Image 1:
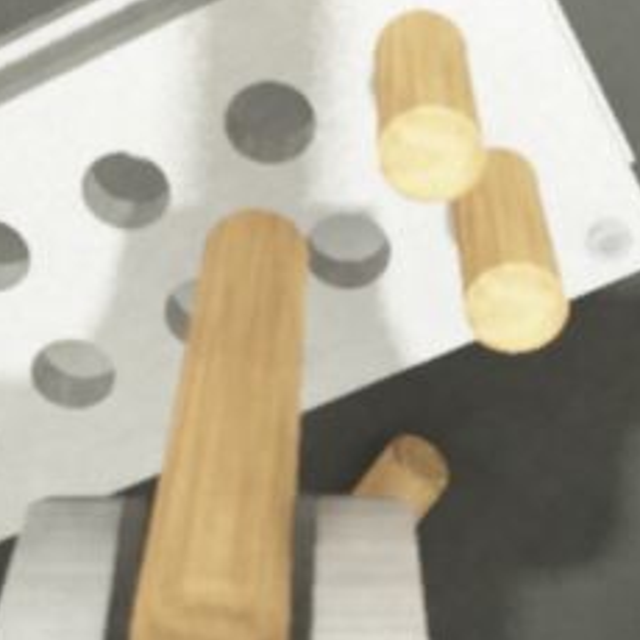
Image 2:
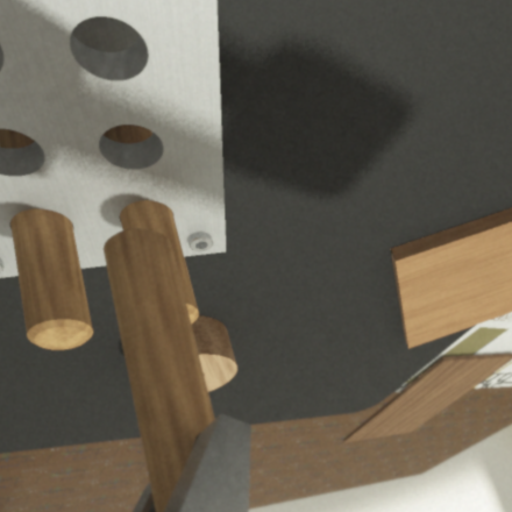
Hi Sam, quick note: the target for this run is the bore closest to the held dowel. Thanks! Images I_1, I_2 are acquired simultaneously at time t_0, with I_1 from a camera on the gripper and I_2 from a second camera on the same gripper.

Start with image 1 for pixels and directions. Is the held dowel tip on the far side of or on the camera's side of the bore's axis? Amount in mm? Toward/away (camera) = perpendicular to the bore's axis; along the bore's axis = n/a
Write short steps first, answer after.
Image 1: tip at [256, 249], bore at [270, 123]
Image 2: tip at [137, 244], bore at [132, 147]
Let g be the gap along the axis, d the offset away from image 1's camera, and s the offset to the right in image 1
s ≈ 0.4 mm
In image 1 it looks 12.0 mm out along the axis: 0.45 g + 0.89 d = 12.0
In image 2 it looks 13.9 mm out along the axis: 0.71 g - 0.42 d + 0.57 s = 13.9
Solving: g = 21.0 mm, d = 2.9 mm
Answer: 2.9 mm to the far side

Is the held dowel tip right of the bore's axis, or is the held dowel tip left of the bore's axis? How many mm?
0.4 mm right

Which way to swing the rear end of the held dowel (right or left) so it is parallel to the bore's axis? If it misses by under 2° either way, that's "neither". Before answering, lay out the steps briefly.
Tip at [256, 249]
30 mm back along its center line: [230, 465]
If it were straight, that would be at [226, 465]
The difference has a component of 3.9 px right
At about 13.51 px/mm, that's 3.9 / 13.51 = 0.3 mm
Its rear end leans asin(0.3 / 30) = 1° that way, so its tip points left
Answer: neither
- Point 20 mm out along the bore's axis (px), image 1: [256, 217]
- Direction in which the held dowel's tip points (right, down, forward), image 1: [-0.02, -0.38, 0.93]
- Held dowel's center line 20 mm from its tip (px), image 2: [162, 355]
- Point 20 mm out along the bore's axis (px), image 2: [154, 242]
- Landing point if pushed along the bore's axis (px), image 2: [114, 142]
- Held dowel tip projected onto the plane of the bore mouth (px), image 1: [270, 146]
